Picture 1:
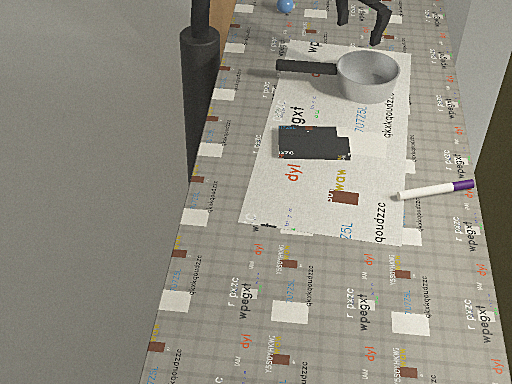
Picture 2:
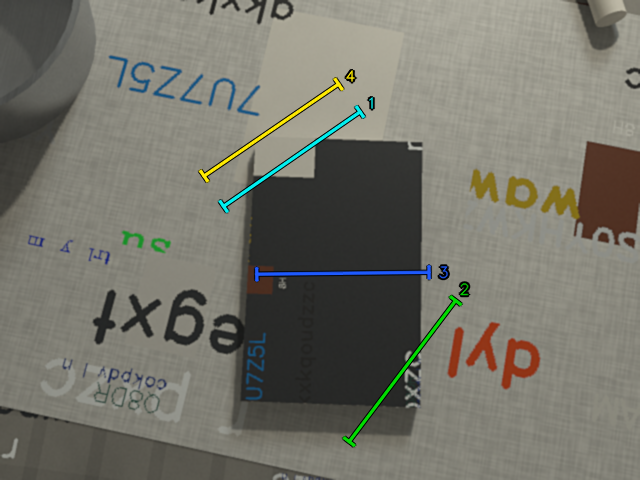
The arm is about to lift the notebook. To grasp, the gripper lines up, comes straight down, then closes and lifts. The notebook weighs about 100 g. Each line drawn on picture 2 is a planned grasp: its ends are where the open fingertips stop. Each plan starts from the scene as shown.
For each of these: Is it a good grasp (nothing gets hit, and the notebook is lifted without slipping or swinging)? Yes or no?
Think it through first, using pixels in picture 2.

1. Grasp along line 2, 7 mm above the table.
Open fingertips: [349, 441] and [455, 300]
Way in: clear.
The fingers overlap it by 4 mm from their tips.
They meet a corner or a slope.
That's too steep for friction to hold.
Answer: No

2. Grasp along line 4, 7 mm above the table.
Open fingertips: [204, 175] and [338, 84]
Way in: clear.
The fingers overlap it by 4 mm from their tips.
They meet a corner or a slope.
That's too steep for friction to hold.
Answer: No
